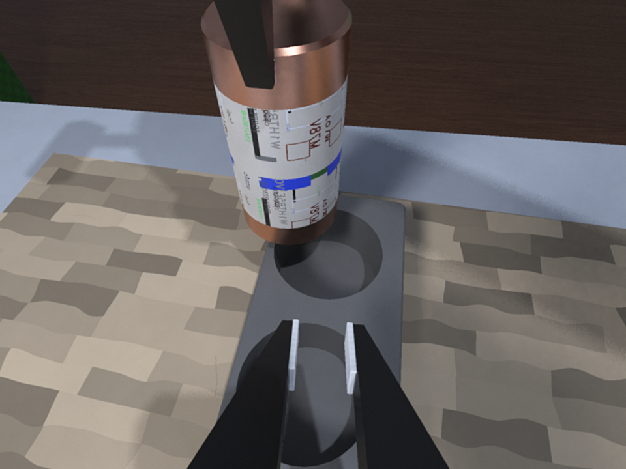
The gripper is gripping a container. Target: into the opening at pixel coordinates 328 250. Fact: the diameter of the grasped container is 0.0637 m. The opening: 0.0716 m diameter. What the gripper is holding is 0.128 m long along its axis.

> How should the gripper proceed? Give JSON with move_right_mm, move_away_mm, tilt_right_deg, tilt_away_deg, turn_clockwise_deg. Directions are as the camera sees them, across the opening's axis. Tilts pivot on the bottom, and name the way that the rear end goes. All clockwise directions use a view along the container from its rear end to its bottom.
{"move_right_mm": 24.9, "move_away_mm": -30.0, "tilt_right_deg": 0, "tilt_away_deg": 0, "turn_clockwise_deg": 0}

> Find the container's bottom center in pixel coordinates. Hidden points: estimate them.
(290, 208)

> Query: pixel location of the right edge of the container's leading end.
(333, 207)

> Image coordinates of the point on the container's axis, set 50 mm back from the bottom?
(286, 153)

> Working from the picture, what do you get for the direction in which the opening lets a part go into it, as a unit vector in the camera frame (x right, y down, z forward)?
[0.01, 0.59, 0.80]

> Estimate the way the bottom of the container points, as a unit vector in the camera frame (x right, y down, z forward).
[0.01, 0.59, 0.80]

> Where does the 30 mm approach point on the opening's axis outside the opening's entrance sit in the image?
(329, 222)

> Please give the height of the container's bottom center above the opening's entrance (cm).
0.75 cm

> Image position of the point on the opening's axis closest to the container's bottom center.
(328, 243)

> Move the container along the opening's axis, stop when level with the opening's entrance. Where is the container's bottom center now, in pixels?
(291, 215)
